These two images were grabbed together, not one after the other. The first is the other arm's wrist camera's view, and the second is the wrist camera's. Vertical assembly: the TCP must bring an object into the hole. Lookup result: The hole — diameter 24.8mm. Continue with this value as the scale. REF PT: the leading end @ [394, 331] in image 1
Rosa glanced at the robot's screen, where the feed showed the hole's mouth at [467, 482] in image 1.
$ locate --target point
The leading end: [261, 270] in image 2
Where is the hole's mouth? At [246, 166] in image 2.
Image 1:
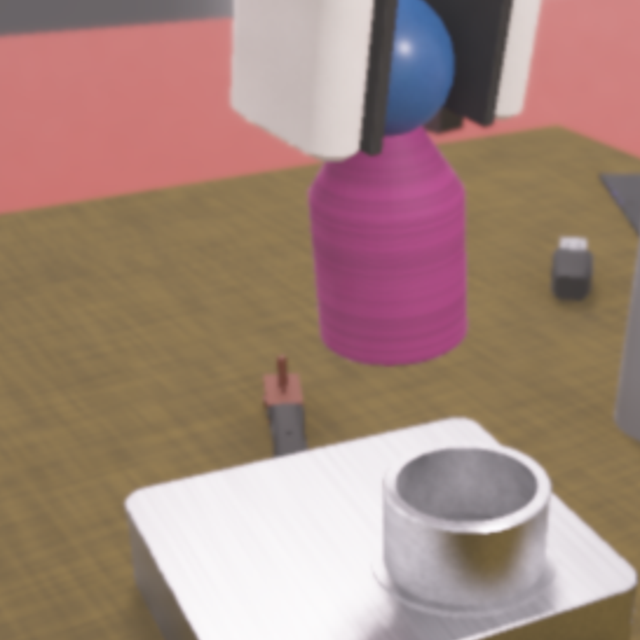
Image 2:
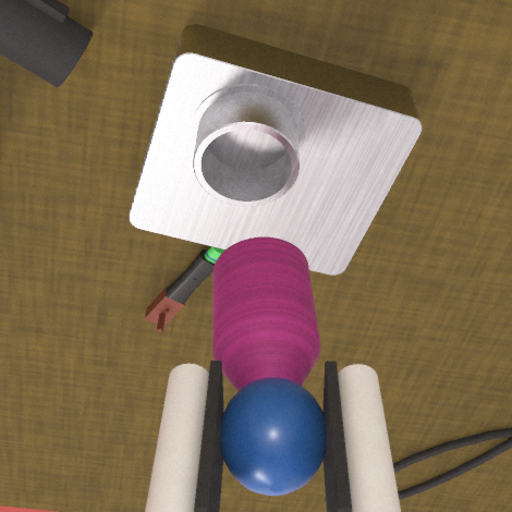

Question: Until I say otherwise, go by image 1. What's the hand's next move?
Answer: Swing the object's tail end 3 deg to the right and 3 deg away from the viewer, pivoting on its leading end. Shift the object 13 mm to the right and 6 mm toward the viewer. Then guide it straight in.
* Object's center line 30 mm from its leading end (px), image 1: [385, 159]
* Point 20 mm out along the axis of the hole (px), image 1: [470, 379]
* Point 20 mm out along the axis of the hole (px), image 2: [243, 216]
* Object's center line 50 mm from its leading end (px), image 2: [275, 459]
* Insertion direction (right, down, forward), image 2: [0.00, -0.56, 0.83]
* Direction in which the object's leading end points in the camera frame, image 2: [-0.07, -0.56, 0.83]
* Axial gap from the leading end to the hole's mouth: 25 mm
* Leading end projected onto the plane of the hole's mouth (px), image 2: [262, 204]
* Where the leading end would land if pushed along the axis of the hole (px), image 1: [393, 462]
